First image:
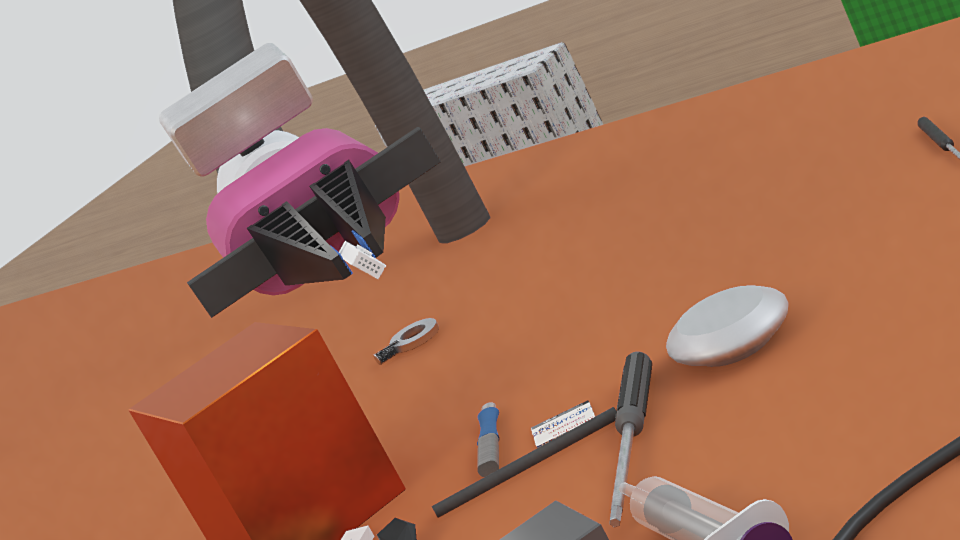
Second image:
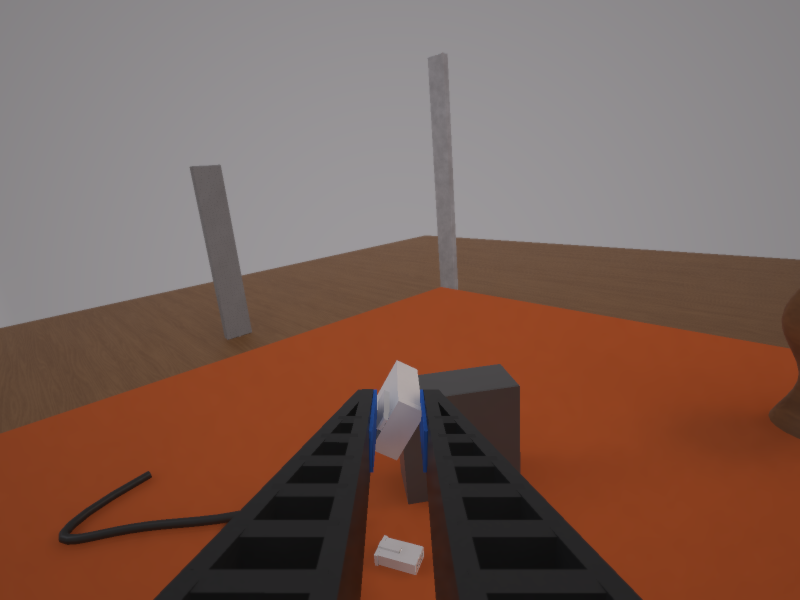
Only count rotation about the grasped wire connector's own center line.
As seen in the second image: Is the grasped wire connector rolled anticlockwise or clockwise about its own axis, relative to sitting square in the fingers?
clockwise
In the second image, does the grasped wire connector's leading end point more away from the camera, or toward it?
away
